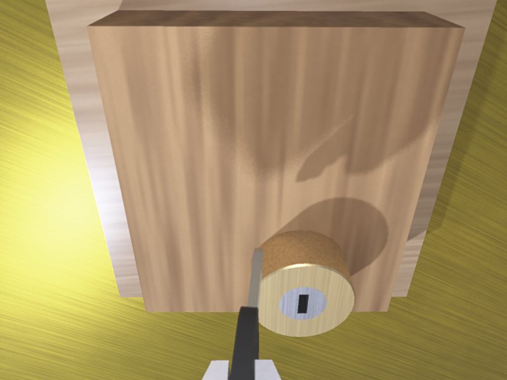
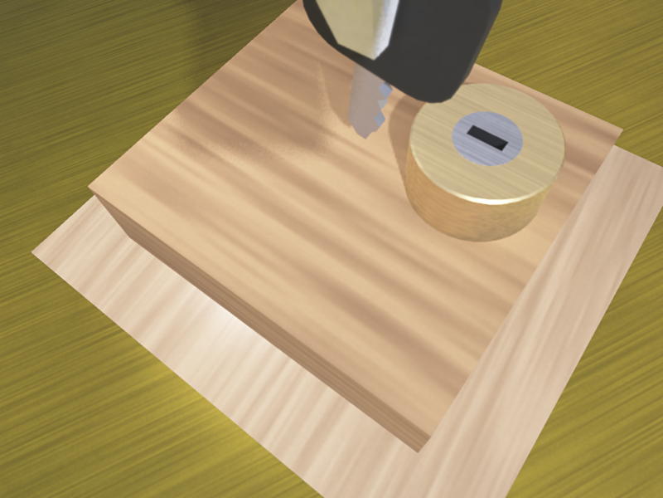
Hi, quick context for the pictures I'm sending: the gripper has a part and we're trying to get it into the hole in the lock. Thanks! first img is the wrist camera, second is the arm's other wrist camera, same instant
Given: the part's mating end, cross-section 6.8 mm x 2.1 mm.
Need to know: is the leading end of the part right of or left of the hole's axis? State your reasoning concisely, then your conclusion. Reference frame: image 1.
Leading end at [259, 250], hole at [303, 303]
Gap along the axis ≈ 0.4 mm
Pushed straight in, it lands at [259, 249]
Its miss has a component of 38.2 px left
Scale that way ≈ 3.93 px/mm
Offset = 38.2 / 3.93 = 9.7 mm
So: left

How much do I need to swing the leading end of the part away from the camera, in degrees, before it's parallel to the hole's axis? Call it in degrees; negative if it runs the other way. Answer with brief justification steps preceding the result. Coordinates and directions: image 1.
Leading end at [259, 250]
20 mm back along its center line: [251, 328]
If it were straight, that would be at [261, 317]
The difference has a component of 11.5 px away from the camera
At about 3.33 px/mm, that's 11.5 / 3.33 = 3.5 mm
Its rear end leans asin(3.5 / 20) = 10° that way, so its leading end points toward the camera
So: 10

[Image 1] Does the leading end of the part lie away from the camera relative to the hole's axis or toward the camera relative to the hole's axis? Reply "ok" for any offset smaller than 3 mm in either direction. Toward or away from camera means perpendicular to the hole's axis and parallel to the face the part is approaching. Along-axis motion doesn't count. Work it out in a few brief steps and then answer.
Image 1: leading end at [259, 250], hole at [303, 303]
Image 2: leading end at [364, 132], hole at [487, 138]
Let g be the gap along the axis, d the offset away from image 1's camera, and s the offset to the right in image 1
s ≈ -9.7 mm
In image 1 it looks -13.4 mm out along the axis: 0.75 g + 0.66 d + 0.04 s = -13.4
In image 2 it looks -21.6 mm across the axis (right is positive): 0.99 d + 0.15 s = -21.6
Solving: g = 0.6 mm, d = -20.3 mm
So: toward

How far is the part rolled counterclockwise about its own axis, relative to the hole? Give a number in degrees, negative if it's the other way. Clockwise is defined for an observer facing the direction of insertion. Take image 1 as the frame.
1

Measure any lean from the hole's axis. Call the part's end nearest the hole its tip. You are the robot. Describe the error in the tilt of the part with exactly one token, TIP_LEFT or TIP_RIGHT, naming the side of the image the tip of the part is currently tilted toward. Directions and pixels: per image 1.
TIP_RIGHT

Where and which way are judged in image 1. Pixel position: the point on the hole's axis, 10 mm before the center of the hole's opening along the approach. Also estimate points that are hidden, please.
[307, 335]

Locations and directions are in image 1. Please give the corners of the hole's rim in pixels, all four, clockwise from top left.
[299, 294], [309, 294], [306, 313], [297, 313]

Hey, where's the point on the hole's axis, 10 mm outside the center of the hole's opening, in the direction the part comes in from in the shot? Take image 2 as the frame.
[500, 98]

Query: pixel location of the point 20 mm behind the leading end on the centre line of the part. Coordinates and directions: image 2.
[377, 64]

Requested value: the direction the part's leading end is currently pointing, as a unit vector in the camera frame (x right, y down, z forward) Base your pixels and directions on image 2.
[-0.04, 0.29, 0.96]

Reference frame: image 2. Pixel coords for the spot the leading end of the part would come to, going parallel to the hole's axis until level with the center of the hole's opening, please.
[364, 134]

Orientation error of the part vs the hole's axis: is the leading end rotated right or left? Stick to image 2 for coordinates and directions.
left
